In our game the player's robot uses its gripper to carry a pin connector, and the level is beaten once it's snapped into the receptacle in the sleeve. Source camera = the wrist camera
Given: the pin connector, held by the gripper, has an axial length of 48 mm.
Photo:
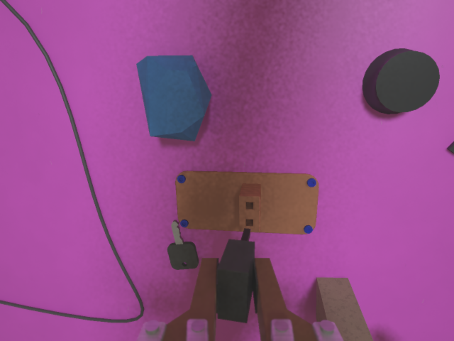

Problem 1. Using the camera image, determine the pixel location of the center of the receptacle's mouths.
(249, 214)
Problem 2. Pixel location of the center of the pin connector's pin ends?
(247, 240)
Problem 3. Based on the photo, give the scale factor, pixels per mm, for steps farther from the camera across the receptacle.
1.4
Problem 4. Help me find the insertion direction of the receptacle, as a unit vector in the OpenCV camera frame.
[0.13, -0.30, 0.95]
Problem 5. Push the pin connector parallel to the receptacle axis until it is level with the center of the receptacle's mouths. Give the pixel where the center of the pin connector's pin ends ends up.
(249, 221)
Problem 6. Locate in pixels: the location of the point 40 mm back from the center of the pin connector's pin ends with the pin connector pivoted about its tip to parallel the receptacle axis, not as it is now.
(241, 288)
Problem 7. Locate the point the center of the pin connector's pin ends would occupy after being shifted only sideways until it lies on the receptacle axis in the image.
(246, 233)
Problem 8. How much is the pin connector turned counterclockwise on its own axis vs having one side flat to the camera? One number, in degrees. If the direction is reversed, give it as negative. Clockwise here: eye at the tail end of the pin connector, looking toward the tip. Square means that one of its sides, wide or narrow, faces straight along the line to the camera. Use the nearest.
12
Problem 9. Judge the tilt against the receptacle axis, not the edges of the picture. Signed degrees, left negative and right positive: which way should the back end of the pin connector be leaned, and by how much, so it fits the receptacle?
+4°
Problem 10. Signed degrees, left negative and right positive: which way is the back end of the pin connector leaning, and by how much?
-4°
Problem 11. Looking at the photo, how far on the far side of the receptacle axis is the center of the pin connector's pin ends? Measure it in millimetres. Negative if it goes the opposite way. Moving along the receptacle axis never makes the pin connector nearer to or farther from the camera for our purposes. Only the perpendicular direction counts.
5
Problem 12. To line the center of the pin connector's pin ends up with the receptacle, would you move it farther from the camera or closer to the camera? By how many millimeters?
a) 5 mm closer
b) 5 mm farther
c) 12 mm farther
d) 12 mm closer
a
